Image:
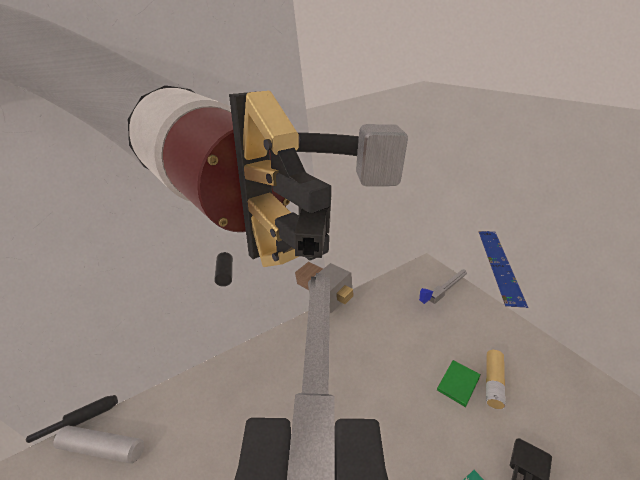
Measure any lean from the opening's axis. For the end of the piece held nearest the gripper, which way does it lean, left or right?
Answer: right
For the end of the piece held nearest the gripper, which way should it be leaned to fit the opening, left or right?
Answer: left
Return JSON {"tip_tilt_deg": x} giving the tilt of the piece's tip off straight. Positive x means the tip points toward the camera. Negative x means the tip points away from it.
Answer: {"tip_tilt_deg": 3}
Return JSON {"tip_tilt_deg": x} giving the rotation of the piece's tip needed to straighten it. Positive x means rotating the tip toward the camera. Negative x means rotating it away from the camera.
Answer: {"tip_tilt_deg": -3}
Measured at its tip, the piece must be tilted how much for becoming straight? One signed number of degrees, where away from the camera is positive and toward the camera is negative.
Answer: +3°
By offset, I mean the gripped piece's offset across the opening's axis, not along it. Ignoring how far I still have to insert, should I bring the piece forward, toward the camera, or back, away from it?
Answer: I should bring it forward.
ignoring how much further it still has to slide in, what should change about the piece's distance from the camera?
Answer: make it closer
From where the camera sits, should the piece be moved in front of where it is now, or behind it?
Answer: in front
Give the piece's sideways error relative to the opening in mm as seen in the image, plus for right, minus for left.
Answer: +6.7 mm
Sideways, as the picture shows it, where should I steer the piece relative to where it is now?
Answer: Further left
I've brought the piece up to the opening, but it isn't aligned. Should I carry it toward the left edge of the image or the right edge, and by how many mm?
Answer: The left edge, 6.7 mm
